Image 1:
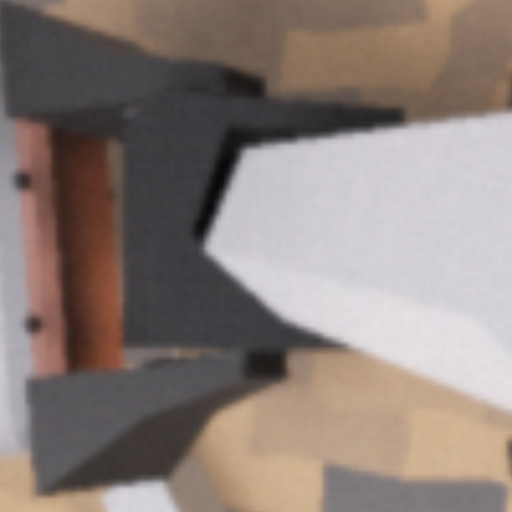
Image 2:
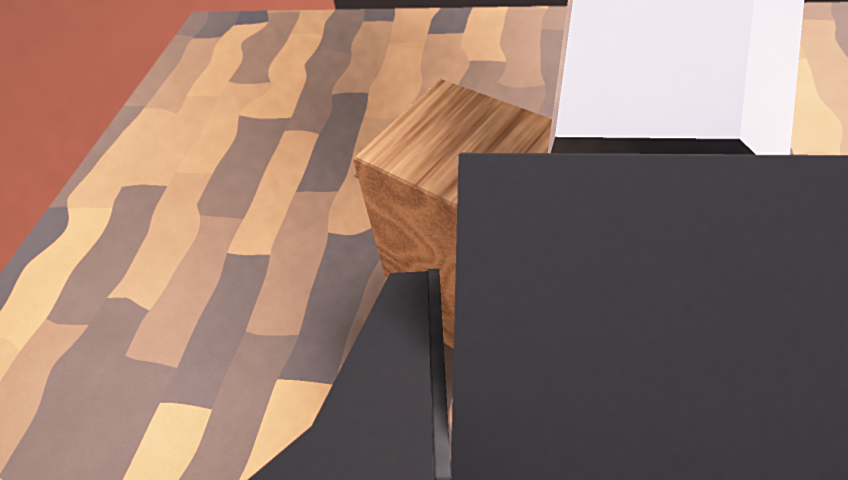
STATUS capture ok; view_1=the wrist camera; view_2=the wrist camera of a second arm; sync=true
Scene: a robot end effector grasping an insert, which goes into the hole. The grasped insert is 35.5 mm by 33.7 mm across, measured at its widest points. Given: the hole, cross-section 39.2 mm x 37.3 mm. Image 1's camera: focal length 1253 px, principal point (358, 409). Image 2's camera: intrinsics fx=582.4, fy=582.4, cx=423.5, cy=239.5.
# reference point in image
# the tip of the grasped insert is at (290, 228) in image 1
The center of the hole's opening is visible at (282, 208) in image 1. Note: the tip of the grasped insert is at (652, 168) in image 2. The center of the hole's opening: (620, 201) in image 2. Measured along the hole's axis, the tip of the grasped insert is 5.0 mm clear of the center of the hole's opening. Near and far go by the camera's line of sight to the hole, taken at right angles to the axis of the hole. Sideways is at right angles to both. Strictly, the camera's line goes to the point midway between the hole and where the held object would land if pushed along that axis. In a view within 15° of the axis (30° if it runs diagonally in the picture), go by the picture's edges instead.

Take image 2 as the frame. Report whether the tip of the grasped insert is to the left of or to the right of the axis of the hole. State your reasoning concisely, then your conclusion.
Tip at (652, 168), hole at (620, 201)
Gap along the axis ≈ 5.0 mm
Pushed straight in, it lands at (652, 202)
Its miss has a component of 31.8 px right
Scale that way ≈ 7.2 px/mm
Offset = 31.8 / 7.2 = 4.4 mm
Answer: right

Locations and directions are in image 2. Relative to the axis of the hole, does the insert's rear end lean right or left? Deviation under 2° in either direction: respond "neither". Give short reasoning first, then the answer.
Tip at (652, 168)
20 mm back along its center line: (666, 40)
If it were straight, that would be at (650, 40)
The difference has a component of 16.4 px right
At about 7.12 px/mm, that's 16.4 / 7.12 = 2.3 mm
Its rear end leans asin(2.3 / 20) = 7° that way, so its tip points left
Answer: right

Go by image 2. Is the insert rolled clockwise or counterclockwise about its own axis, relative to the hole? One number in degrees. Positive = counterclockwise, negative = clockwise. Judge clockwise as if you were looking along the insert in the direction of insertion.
-3
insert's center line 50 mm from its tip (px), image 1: (362, 237)
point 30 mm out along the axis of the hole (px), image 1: (321, 191)
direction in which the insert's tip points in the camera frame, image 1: [-0.30, -0.17, 0.94]
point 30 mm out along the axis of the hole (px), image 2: (619, 7)
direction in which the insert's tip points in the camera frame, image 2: [-0.15, 0.98, -0.09]
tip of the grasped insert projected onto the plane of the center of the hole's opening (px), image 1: (285, 230)

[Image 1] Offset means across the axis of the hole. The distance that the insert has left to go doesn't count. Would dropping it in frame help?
No

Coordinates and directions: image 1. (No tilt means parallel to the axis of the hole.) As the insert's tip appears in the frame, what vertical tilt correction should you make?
Tip tilted down
